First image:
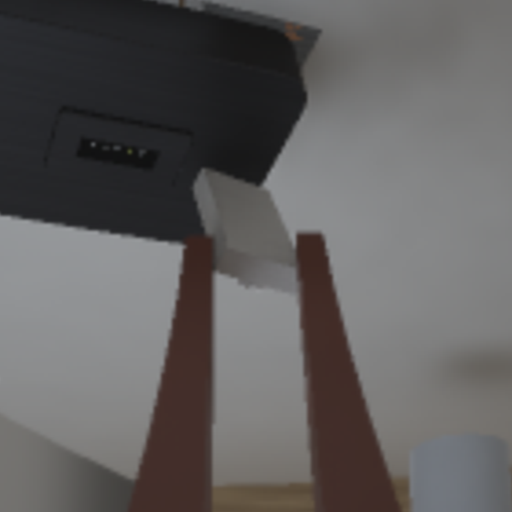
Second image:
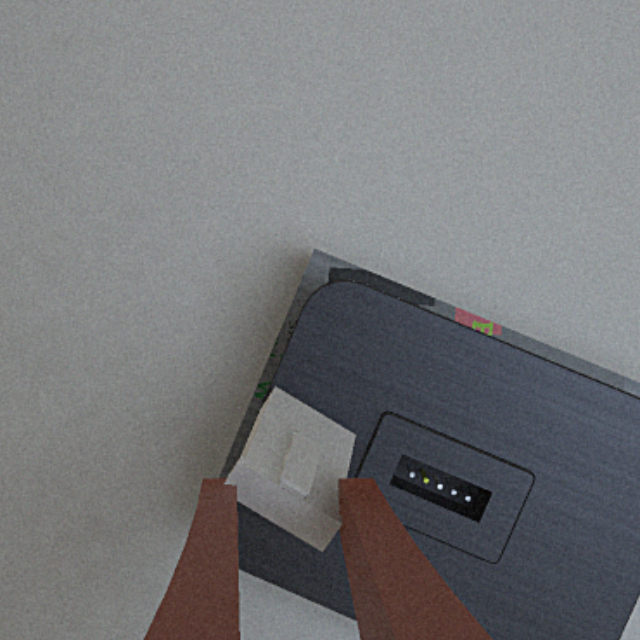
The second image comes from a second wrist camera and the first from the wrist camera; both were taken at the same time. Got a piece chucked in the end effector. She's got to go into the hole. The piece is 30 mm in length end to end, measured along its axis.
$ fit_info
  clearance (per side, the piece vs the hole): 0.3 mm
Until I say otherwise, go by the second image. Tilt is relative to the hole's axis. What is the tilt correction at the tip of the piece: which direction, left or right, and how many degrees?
Left, 6°
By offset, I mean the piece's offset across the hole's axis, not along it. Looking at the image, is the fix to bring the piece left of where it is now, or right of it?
The fix is to bring it right.
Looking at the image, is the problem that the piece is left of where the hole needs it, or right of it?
It's left of it.
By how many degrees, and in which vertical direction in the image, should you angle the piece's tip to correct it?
16° down
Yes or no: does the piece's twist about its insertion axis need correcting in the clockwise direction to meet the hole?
No
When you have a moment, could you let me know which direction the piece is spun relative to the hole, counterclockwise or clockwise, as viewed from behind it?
Clockwise
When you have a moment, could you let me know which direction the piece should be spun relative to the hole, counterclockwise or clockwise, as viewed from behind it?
Counterclockwise
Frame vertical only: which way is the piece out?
Toward the top
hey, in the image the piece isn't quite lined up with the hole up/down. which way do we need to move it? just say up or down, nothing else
down
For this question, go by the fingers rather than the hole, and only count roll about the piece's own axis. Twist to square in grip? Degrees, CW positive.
-29°
